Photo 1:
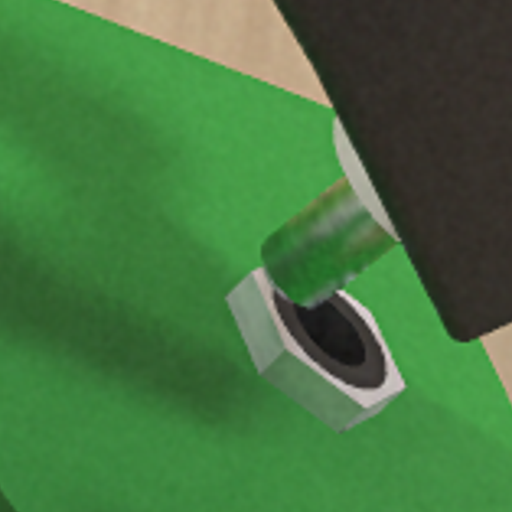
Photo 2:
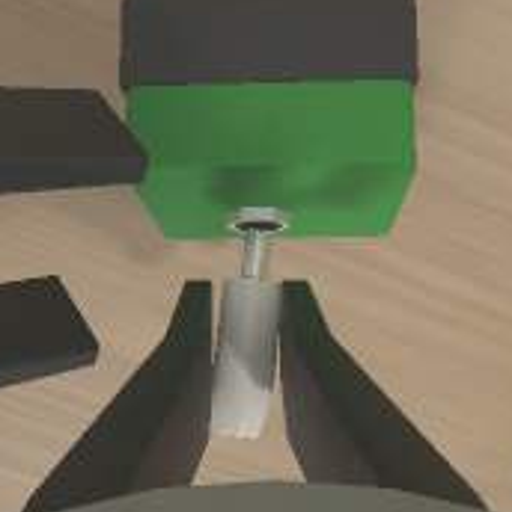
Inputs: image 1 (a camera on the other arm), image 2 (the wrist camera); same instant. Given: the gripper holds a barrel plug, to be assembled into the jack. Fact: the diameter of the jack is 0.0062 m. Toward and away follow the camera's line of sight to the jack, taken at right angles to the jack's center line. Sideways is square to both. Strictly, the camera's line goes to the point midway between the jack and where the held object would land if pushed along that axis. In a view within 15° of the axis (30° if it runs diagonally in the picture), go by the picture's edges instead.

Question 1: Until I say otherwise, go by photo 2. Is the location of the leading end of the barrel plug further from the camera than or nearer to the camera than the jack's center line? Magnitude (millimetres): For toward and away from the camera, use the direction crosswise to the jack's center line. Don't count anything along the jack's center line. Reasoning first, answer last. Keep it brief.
Photo 2: tip at [259, 230], jack at [258, 226]
Photo 1: tip at [284, 278], jack at [329, 329]
Let g be the gap along the axis, d the offset away from photo 2's camera, and s the offset to the right in photo 2
s ≈ 0.1 mm
In photo 2 it looks 0.8 mm out along the axis: 0.97 g + 0.23 d = 0.8
In photo 1 it looks -4.4 mm across the axis (down is positive): 0.66 d - 0.76 s = -4.4
Solving: g = 2.4 mm, d = -6.6 mm
So: nearer, 6.6 mm

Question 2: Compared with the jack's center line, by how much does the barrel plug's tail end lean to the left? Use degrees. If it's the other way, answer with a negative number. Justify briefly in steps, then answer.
Tip at [259, 230]
30 mm back along its center line: [243, 378]
If it were straight, that would be at [260, 378]
The difference has a component of 16.8 px to the left
At about 5.1 px/mm, that's 16.8 / 5.1 = 3.3 mm
Its tail end leans asin(3.3 / 30) = 6° that way, so its tip points to the right
So: 6
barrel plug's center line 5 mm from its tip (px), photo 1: [338, 235]
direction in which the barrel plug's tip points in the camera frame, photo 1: [-0.67, 0.55, 0.50]
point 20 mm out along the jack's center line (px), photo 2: [259, 320]
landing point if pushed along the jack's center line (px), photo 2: [259, 219]
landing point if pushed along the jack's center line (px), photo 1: [259, 302]
